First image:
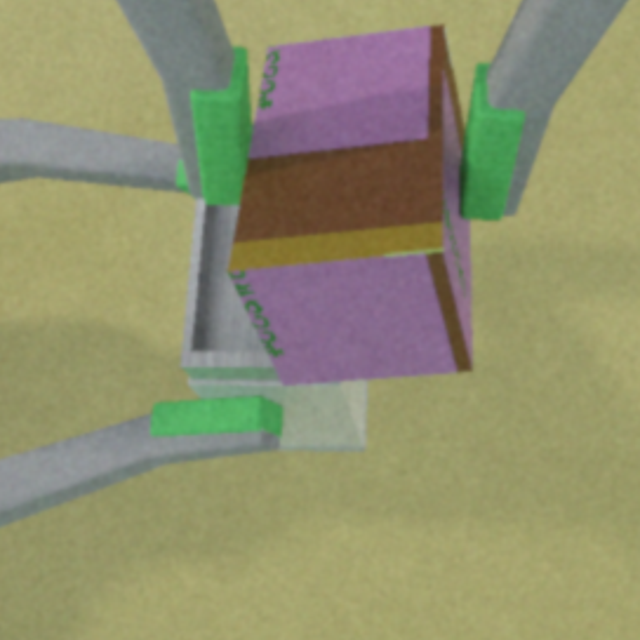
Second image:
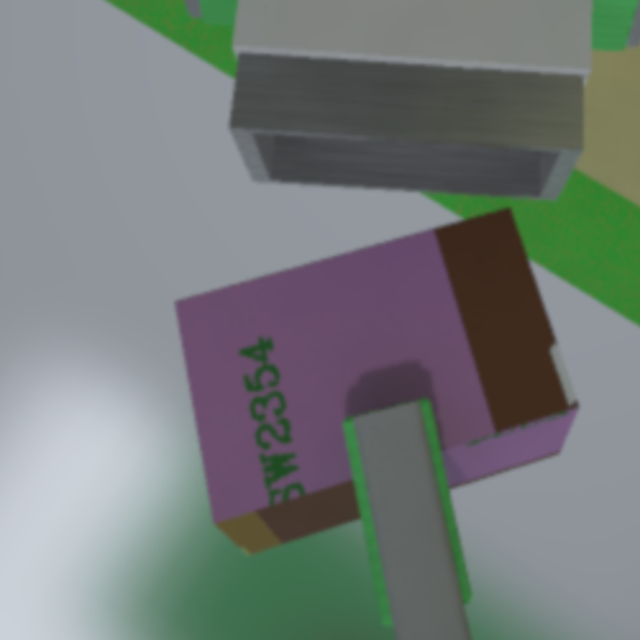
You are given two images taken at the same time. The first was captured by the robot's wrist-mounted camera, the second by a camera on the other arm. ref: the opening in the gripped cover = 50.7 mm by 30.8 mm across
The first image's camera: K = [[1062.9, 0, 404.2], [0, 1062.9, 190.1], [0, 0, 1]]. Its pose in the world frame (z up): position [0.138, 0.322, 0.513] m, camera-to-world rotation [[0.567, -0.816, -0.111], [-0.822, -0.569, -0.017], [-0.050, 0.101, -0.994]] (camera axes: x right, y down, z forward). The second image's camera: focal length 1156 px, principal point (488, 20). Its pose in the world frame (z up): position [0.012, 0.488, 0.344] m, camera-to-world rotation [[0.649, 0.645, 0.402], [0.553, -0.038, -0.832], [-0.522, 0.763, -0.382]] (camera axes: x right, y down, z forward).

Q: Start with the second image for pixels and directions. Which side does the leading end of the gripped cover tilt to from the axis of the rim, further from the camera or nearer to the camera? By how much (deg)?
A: 10 degrees further
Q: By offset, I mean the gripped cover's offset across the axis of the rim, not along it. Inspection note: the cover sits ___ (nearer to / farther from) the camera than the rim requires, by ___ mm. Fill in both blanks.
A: Farther from, 25.3 mm
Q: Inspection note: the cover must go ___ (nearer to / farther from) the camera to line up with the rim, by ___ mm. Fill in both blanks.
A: Nearer to, 25.3 mm
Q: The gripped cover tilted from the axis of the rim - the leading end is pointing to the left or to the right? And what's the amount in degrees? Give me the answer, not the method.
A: 19 degrees left
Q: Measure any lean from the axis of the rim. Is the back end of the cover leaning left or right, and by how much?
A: Right, 19°
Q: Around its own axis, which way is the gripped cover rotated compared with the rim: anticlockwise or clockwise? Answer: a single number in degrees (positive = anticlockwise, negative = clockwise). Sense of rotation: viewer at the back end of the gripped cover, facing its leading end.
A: 1
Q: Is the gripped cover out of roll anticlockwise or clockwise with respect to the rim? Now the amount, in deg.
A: 1 degree anticlockwise
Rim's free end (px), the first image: (264, 247)
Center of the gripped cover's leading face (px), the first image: (383, 259)
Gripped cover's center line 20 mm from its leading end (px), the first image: (361, 187)
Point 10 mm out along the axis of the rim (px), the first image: (256, 229)
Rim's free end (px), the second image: (406, 167)
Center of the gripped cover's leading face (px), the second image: (353, 287)
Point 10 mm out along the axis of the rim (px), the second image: (401, 233)
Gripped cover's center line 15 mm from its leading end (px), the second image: (376, 374)
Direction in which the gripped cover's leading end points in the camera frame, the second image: [-0.30, -0.82, 0.49]
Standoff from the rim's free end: 14.1 mm
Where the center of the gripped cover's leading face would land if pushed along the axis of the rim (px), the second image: (361, 203)
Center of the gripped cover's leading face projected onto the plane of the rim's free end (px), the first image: (386, 282)
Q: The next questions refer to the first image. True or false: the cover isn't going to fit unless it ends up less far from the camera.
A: False
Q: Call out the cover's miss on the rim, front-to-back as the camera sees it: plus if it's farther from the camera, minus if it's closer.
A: -14.7 mm
